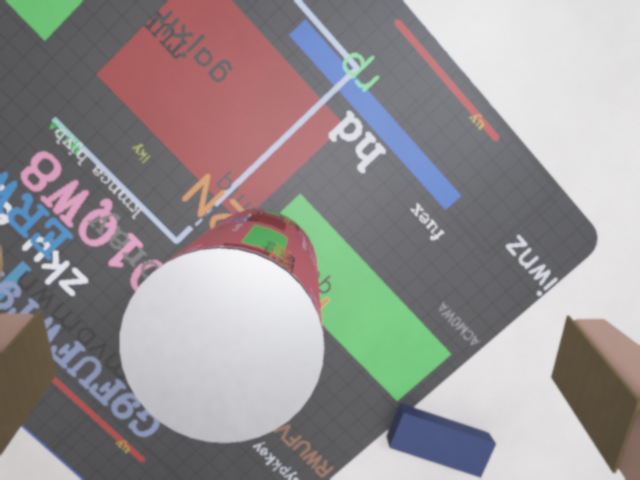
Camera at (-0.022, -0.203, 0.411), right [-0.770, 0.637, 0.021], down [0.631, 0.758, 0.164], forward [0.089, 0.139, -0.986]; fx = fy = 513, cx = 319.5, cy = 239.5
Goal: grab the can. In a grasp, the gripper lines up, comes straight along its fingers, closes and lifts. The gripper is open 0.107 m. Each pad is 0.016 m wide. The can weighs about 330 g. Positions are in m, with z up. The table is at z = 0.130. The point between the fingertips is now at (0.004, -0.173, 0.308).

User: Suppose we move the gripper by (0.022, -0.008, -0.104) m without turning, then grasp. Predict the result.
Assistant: It's held firmly, and lifts cleanly.
